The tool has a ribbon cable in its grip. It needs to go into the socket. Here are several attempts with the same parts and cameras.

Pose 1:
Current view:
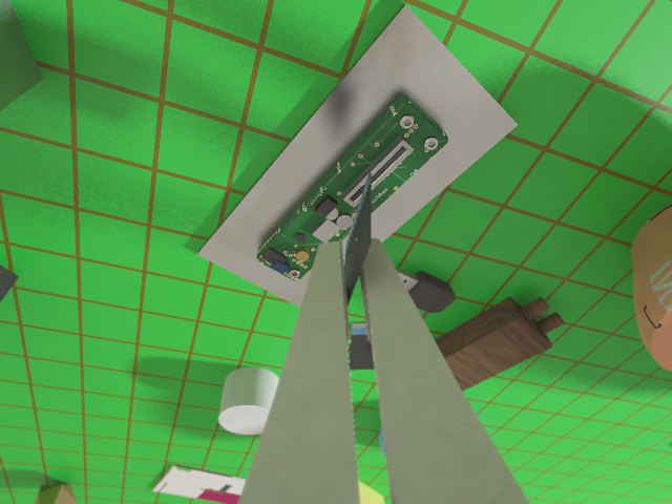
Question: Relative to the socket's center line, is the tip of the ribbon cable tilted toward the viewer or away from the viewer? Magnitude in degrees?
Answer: away, 10 deg
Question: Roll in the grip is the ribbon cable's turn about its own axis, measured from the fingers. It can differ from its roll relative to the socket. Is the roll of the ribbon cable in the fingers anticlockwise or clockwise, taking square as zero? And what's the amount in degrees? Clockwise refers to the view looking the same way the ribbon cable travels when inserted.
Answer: clockwise, 20 deg
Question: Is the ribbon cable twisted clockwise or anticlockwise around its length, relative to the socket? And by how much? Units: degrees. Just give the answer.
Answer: anticlockwise, 26 deg

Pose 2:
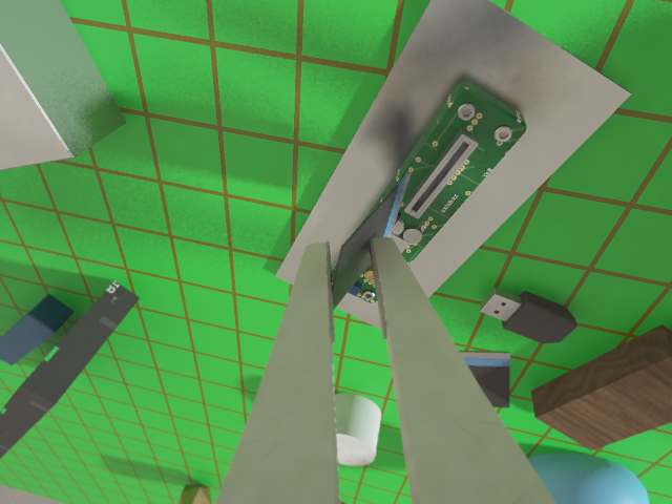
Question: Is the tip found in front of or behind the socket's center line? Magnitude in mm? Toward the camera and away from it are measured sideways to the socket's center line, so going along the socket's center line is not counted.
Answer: behind, 9.8 mm
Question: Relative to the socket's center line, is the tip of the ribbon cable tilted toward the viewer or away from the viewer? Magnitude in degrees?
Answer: away, 2 deg
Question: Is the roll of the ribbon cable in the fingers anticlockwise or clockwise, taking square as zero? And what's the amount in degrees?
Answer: clockwise, 16 deg
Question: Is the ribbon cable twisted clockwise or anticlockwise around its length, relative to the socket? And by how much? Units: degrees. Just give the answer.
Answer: anticlockwise, 16 deg

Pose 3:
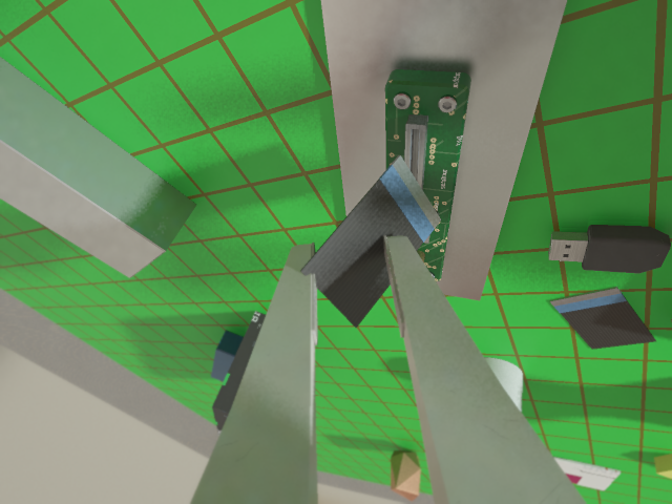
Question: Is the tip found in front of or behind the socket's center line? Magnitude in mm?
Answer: in front, 0.3 mm
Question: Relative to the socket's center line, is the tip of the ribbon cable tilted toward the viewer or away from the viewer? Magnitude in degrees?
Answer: toward, 17 deg
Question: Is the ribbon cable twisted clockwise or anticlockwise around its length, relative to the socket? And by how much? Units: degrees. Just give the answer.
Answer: anticlockwise, 31 deg
